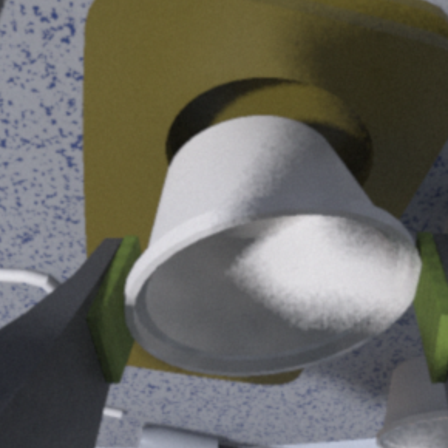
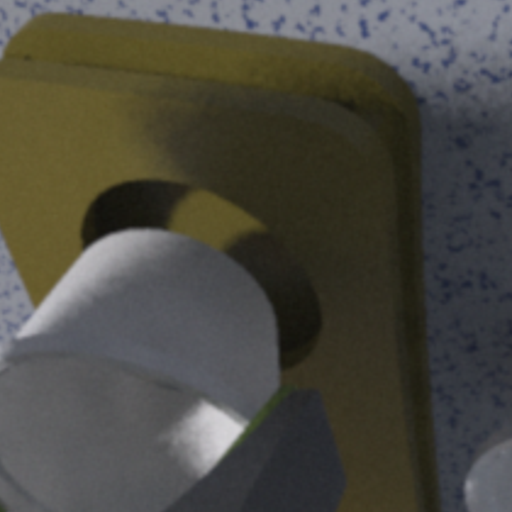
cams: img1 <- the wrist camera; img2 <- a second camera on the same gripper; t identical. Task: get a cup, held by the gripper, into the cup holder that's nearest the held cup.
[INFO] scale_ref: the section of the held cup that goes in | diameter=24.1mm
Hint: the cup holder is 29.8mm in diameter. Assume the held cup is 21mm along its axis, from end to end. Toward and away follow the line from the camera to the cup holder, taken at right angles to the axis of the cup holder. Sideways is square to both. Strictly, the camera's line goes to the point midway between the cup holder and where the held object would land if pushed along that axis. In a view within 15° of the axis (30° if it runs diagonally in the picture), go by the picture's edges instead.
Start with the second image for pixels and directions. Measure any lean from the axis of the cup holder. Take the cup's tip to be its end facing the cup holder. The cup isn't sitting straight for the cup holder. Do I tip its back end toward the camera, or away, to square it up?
Away
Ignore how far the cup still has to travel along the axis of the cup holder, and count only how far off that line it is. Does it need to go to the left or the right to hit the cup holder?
right
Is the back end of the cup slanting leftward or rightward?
It slants rightward.
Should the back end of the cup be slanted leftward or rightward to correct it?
It should be slanted leftward.
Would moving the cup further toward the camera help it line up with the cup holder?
Yes
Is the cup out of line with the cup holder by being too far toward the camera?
No
